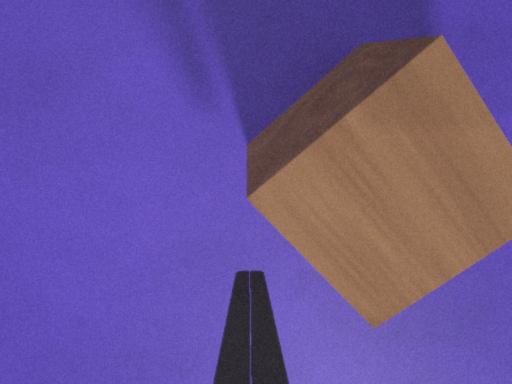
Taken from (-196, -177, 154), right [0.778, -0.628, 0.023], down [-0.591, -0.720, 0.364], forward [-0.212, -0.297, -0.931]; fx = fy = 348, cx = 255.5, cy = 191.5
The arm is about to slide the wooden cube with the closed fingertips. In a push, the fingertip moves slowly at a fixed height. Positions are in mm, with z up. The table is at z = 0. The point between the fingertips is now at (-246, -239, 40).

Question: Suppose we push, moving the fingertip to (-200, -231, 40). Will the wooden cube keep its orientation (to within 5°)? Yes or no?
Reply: No

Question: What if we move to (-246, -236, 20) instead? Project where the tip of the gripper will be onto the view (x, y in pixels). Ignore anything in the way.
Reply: (245, 243)

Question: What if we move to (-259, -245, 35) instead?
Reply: (233, 294)

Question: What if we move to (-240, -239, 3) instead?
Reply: (259, 223)
